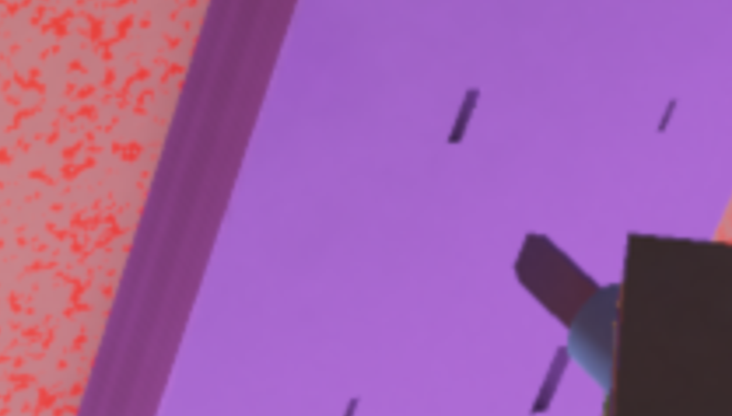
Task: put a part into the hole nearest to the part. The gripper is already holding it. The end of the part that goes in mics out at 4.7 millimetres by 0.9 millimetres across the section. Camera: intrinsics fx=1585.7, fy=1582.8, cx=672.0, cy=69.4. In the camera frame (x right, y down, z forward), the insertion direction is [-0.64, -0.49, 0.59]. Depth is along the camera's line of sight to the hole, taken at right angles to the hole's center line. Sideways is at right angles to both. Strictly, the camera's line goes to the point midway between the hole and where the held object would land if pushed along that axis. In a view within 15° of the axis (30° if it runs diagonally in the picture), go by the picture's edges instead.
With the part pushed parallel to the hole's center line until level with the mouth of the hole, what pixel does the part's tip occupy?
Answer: (432, 163)
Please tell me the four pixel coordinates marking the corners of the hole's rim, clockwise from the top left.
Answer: (467, 90), (481, 90), (461, 141), (447, 141)
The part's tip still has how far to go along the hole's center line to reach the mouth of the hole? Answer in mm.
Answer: 14 mm
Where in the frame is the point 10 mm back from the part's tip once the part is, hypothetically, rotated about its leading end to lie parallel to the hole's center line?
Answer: (595, 318)
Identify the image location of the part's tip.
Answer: (522, 249)
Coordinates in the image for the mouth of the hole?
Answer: (464, 116)
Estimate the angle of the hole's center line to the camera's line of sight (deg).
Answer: 49
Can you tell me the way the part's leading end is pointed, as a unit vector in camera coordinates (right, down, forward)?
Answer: [-0.64, -0.49, 0.60]
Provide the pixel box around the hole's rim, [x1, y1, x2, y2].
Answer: [447, 90, 481, 141]
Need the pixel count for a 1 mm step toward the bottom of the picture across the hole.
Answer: 11.2
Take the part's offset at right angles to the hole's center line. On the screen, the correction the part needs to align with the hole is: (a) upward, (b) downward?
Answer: (a) upward
